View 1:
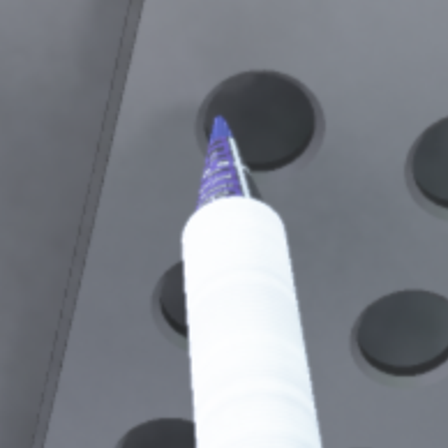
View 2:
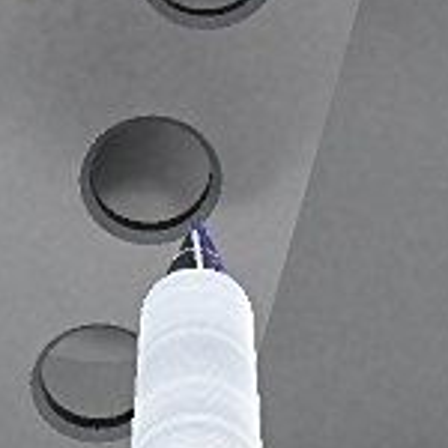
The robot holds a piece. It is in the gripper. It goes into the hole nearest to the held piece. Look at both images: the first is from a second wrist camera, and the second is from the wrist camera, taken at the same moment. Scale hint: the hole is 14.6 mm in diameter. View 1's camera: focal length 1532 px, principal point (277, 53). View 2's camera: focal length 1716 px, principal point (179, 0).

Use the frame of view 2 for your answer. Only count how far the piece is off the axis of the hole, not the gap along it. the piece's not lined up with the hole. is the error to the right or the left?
to the right
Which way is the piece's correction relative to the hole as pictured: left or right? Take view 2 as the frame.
Left
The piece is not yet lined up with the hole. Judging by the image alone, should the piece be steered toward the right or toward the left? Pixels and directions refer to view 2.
Toward the left
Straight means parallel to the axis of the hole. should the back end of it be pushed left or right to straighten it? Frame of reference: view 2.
right
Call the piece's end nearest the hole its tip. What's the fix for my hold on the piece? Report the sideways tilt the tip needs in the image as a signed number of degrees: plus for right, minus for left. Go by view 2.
-2.6°
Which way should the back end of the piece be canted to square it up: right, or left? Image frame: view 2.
It should be canted right.
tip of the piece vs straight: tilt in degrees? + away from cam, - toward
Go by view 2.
+3.9°
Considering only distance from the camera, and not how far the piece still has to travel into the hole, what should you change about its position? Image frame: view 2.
Move it closer to the camera
